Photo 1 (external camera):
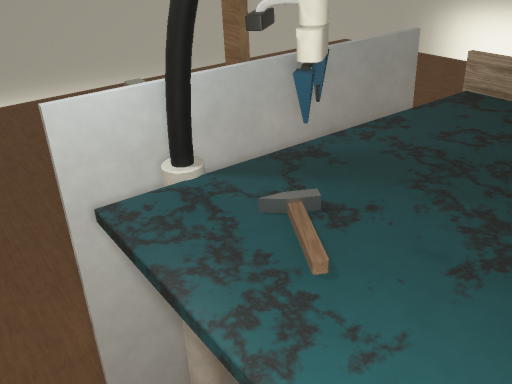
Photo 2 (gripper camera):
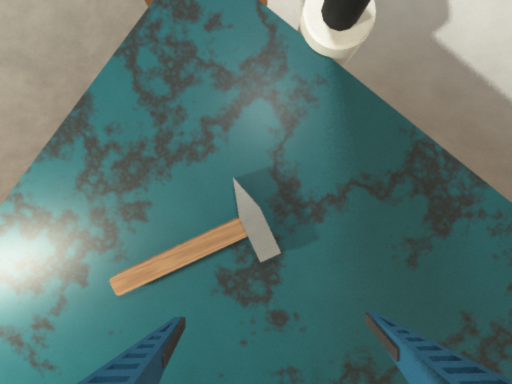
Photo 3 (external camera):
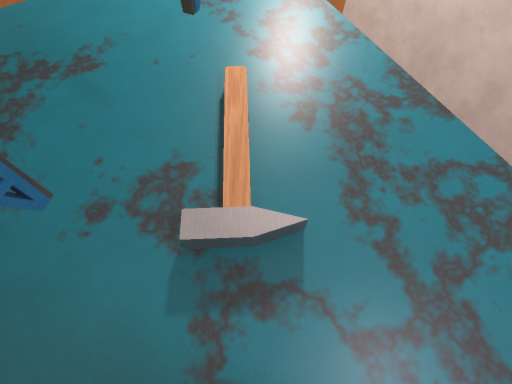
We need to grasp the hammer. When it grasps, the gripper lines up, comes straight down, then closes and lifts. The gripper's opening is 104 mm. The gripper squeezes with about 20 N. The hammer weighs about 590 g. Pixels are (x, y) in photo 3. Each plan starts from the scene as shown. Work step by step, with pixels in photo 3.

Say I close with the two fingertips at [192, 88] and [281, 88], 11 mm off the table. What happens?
Way in: clear.
The fingers overlap it by 10 mm from their tips.
Width at the pads: 25 mm
Once gripped, the pads press on it head-on.
Weight: about 590 g
Center of mass: [233, 216], 163 mm horizontally from the middle of where it's gripped
That's more twist than the pads can resist.
Answer: It swings in the fingers, since they grip too far from its center of mass.

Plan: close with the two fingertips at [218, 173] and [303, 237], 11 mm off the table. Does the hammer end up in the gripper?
Way in: clear.
The fingers overlap it by 17 mm from their tips.
They meet a corner or a slope.
That's too steep for friction to hold.
Answer: No.
